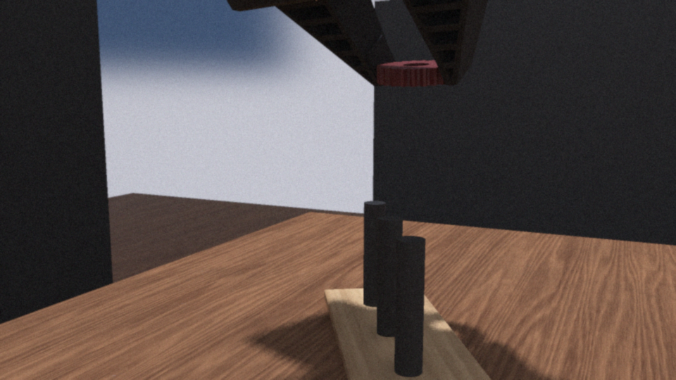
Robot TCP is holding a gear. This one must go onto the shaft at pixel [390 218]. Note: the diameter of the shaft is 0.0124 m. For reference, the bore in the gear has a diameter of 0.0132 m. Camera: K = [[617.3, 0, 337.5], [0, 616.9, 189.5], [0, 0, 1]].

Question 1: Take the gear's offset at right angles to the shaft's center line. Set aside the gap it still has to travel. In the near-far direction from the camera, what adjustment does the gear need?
Move it nearer the camera.
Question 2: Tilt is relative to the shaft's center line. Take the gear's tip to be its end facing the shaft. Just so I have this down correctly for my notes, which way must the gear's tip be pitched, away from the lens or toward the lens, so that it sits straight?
Toward
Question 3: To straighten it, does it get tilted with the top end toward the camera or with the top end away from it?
Top away
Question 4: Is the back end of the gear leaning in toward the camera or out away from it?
toward
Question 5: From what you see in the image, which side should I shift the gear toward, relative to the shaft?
The left
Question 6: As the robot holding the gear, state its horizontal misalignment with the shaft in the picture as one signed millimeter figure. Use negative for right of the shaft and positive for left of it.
-12 mm
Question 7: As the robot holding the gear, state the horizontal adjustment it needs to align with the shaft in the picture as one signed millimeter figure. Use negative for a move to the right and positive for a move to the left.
+12 mm
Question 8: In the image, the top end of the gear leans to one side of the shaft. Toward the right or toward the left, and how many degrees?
Toward the left, 2°
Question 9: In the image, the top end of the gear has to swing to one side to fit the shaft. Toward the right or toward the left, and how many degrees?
Toward the right, 2°
